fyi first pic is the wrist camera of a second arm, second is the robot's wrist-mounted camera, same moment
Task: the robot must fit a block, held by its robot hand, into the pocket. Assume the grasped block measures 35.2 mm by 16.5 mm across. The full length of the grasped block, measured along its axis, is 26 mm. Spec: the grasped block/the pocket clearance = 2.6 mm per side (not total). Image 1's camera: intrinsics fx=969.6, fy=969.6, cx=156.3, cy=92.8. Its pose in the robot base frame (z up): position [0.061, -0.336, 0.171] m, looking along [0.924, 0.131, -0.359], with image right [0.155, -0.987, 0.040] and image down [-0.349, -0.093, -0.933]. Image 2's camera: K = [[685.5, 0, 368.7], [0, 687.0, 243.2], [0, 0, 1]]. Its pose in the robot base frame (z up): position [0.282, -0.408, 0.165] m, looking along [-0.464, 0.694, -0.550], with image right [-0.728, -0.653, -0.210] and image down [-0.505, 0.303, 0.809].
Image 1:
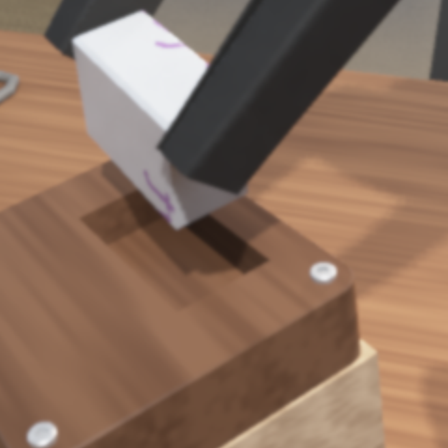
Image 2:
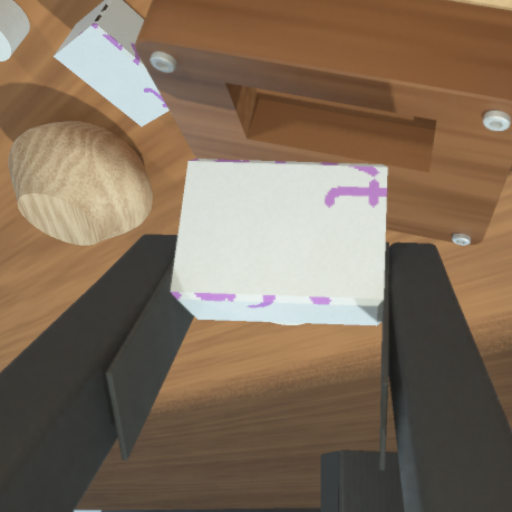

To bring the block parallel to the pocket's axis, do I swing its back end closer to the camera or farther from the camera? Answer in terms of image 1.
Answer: Farther
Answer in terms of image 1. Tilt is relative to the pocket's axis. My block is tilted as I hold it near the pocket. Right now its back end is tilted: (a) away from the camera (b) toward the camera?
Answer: b
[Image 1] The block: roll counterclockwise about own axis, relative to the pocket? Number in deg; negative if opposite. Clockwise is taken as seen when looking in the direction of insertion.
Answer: -1
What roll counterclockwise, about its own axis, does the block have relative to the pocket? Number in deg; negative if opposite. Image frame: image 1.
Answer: -1
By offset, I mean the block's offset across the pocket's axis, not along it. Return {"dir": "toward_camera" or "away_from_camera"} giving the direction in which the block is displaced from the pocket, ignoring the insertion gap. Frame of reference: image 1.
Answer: {"dir": "away_from_camera"}
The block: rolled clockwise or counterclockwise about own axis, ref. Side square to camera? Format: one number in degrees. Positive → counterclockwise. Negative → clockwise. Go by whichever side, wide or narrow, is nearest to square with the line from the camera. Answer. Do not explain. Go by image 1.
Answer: 28
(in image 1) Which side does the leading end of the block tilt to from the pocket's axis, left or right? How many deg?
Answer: Left, 4°
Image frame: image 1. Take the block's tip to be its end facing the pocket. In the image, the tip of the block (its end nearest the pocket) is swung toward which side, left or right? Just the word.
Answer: left
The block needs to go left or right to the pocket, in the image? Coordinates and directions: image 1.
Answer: Left
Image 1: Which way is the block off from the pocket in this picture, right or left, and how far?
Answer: Right, 2.0 mm
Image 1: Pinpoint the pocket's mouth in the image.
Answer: (168, 238)
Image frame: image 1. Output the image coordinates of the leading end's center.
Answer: (164, 165)
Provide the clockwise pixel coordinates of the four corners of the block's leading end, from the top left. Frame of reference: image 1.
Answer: (94, 137), (152, 111), (241, 195), (178, 227)
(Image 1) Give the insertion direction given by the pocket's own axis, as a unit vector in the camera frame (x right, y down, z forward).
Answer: [0.17, 0.87, 0.47]
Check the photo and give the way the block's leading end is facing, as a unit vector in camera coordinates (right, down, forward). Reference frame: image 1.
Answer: [0.08, 0.79, 0.60]
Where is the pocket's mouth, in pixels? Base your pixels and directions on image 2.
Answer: (333, 130)
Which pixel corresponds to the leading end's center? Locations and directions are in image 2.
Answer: (293, 178)
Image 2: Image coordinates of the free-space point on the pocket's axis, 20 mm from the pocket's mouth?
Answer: (309, 221)
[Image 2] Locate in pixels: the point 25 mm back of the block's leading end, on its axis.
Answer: (282, 308)
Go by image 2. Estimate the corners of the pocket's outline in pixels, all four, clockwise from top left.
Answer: (225, 82), (436, 120), (429, 172), (246, 138)
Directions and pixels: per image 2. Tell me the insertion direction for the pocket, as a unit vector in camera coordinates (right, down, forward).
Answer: [0.21, -0.92, 0.33]
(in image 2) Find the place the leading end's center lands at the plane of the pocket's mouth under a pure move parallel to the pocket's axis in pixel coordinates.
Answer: (310, 115)
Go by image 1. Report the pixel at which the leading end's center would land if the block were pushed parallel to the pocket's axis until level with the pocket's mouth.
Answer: (175, 220)
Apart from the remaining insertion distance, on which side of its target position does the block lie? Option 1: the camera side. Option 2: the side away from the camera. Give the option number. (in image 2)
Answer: 1
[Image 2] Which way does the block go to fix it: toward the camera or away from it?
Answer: Away from the camera, 3.3 mm.
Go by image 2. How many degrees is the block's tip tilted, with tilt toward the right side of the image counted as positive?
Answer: -10°
